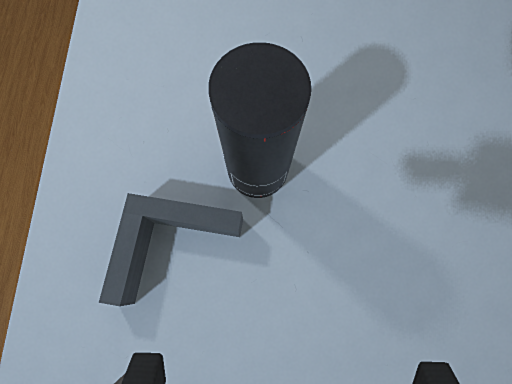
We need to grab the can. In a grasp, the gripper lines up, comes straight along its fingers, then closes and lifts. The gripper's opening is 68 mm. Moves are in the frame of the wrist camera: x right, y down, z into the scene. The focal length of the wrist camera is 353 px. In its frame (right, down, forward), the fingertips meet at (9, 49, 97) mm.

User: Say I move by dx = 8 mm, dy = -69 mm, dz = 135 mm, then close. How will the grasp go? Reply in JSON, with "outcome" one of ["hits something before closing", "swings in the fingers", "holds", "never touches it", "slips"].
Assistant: {"outcome": "hits something before closing"}
